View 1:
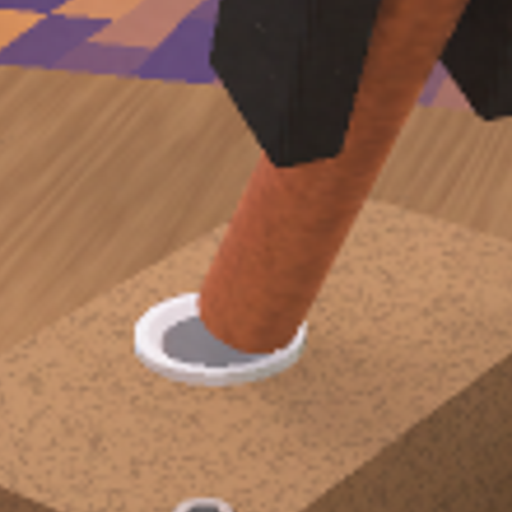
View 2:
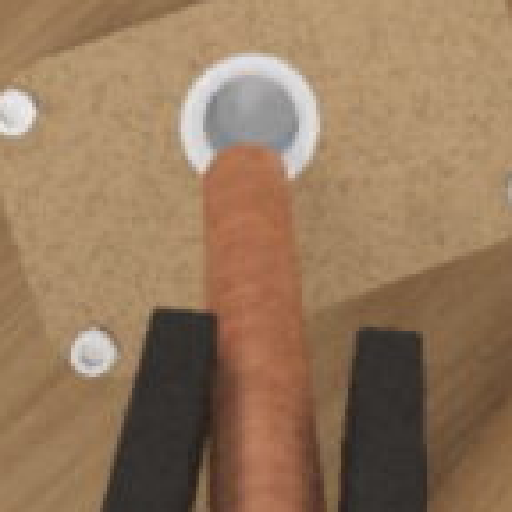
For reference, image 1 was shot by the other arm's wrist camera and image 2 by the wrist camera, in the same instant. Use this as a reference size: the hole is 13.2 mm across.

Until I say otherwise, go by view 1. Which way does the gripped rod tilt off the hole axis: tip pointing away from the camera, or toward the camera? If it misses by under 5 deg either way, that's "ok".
Away
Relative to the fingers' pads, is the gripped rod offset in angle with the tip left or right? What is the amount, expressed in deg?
Left, 9 deg
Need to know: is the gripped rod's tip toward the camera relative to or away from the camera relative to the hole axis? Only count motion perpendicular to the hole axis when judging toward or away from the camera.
Toward
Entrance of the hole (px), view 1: (220, 330)
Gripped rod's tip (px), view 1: (247, 312)
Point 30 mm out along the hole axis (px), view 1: (210, 74)
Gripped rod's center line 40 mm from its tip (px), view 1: (379, 40)
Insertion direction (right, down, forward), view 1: [0.00, 0.87, 0.50]
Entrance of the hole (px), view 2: (250, 124)
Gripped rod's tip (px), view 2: (245, 178)
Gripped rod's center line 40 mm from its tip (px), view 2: (261, 425)
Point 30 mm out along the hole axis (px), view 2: (232, 173)
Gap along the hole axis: 5.0 mm
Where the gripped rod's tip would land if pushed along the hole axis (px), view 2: (248, 169)
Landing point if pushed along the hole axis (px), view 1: (249, 354)
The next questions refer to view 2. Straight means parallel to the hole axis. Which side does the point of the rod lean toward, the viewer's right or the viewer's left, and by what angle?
The viewer's left, 6°
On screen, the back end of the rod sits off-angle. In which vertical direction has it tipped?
Down
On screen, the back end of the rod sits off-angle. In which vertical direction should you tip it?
Up
